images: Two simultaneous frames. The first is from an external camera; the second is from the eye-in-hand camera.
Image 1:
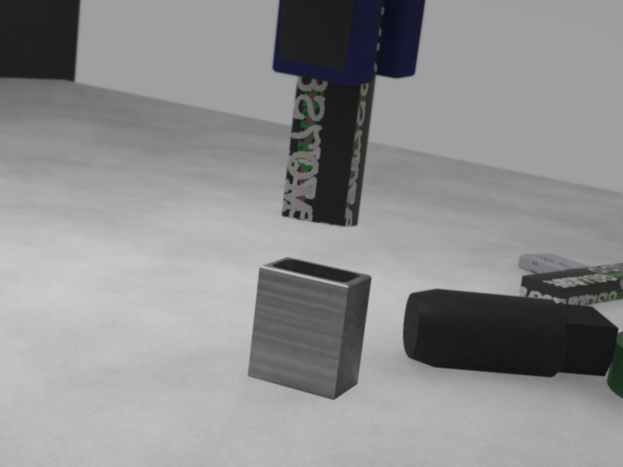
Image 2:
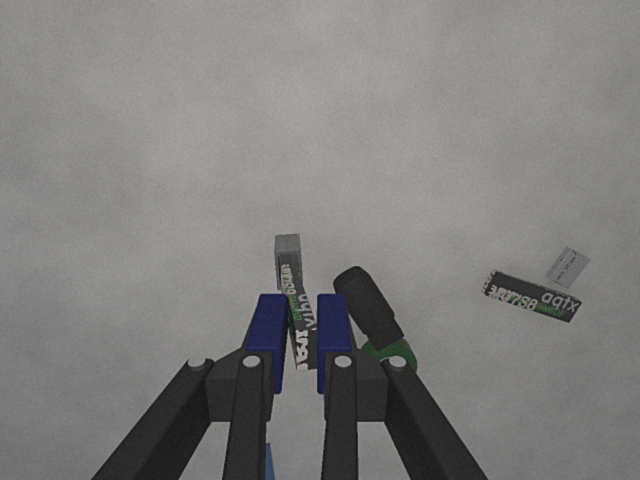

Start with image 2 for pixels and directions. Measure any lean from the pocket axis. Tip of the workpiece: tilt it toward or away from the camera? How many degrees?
Toward, 3°
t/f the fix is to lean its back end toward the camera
false
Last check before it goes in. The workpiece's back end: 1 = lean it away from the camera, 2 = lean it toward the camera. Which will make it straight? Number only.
1
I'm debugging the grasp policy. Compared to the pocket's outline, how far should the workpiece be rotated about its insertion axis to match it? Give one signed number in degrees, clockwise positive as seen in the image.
-3°
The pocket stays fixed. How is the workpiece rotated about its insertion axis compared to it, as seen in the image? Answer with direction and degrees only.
clockwise 3 degrees
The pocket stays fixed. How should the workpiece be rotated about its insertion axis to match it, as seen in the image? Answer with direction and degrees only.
counterclockwise 3 degrees
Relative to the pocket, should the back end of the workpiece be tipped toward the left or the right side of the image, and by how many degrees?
Toward the left side, 5 degrees
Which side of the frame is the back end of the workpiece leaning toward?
Right
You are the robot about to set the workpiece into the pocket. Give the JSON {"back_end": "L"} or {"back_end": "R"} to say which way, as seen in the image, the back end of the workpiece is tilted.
{"back_end": "R"}
